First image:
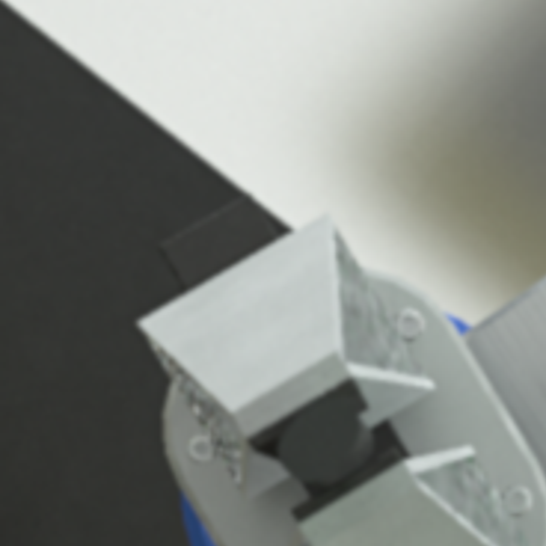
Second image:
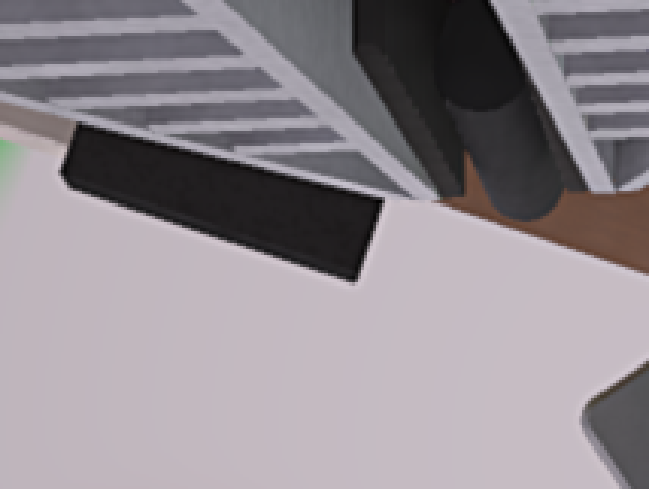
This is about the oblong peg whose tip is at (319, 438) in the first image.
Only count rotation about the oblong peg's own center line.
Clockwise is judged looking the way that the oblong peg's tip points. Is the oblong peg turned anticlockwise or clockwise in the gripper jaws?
Clockwise
